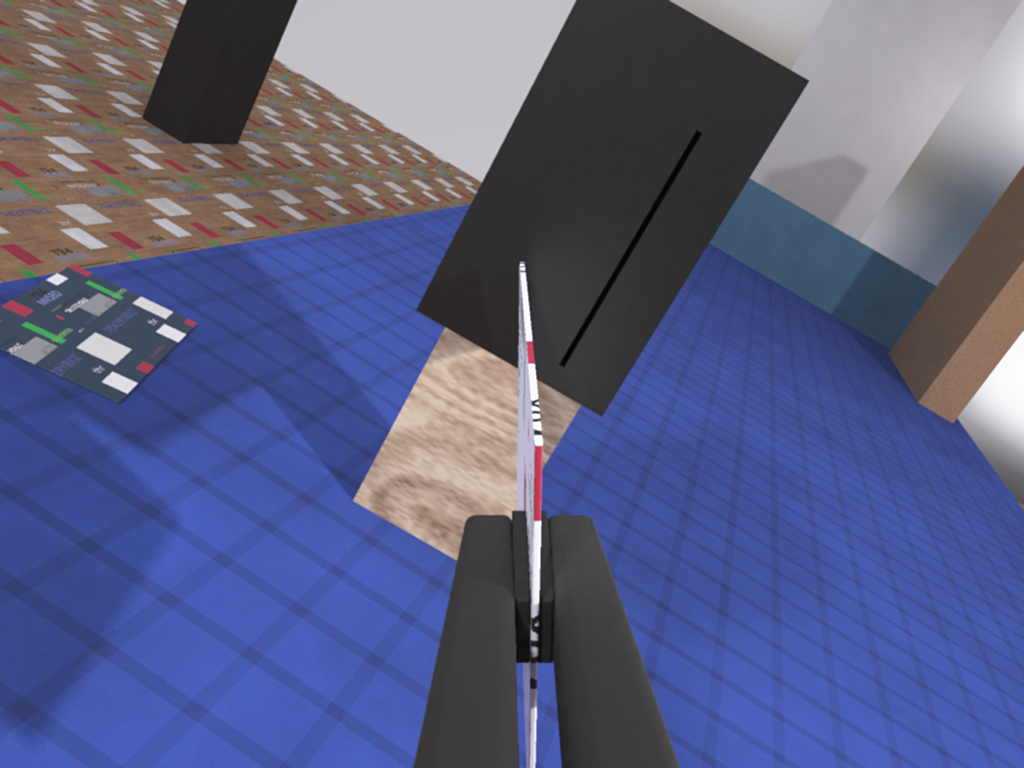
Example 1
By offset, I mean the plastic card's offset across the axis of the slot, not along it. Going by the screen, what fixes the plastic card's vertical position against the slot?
Bring it higher
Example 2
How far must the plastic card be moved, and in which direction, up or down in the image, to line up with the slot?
28 mm up
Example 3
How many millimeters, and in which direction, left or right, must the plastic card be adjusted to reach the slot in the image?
21 mm, right
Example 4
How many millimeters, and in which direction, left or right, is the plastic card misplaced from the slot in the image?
21 mm, left
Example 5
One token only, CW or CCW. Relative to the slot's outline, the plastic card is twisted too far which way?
CCW
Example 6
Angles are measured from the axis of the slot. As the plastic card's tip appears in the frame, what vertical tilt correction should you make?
Tip tilted down
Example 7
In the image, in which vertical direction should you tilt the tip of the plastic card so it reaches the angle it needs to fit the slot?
Down
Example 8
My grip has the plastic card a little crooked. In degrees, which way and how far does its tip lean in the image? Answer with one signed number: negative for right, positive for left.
10°
